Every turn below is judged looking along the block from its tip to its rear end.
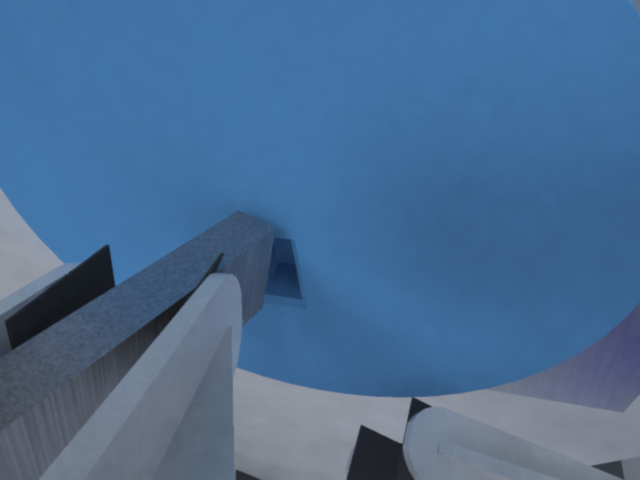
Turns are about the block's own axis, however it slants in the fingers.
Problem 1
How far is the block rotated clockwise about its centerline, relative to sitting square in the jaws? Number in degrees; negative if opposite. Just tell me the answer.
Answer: -11
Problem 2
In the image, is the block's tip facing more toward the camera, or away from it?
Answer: Away
